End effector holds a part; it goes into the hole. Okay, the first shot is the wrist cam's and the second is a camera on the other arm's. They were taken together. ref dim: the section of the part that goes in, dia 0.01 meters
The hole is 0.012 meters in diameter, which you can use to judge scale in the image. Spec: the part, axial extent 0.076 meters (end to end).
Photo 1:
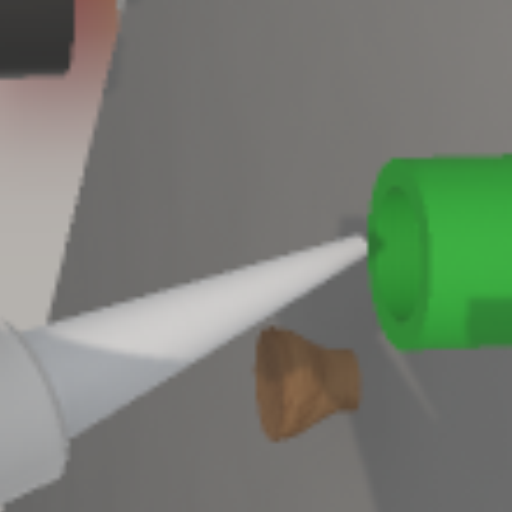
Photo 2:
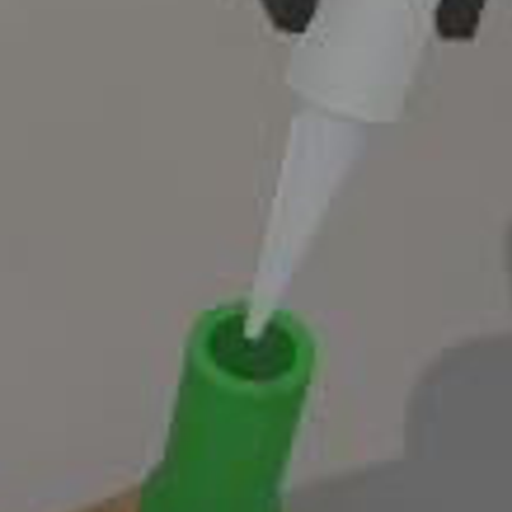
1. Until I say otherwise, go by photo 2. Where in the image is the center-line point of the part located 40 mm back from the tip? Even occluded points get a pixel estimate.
(354,58)

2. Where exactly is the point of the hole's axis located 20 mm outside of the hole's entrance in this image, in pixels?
(277,241)

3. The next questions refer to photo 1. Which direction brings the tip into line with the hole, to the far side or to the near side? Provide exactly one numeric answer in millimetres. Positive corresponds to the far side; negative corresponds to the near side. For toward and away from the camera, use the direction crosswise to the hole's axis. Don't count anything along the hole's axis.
-0.3

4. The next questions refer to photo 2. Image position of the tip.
(250,335)

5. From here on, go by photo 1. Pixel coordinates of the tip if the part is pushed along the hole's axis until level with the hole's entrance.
(395,244)

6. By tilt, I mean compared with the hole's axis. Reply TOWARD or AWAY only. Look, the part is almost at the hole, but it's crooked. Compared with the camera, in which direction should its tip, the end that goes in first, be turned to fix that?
TOWARD

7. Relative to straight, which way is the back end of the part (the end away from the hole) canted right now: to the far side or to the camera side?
Camera side

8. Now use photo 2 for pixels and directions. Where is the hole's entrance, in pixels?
(252,347)

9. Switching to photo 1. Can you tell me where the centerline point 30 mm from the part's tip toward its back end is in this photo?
(68,375)

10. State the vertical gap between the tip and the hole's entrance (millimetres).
3.1 mm

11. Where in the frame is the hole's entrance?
(397,254)

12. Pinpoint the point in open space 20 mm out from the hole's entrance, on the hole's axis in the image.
(174,263)

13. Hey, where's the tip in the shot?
(361,245)

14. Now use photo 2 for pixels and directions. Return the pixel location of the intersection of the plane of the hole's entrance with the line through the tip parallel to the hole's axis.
(247,351)
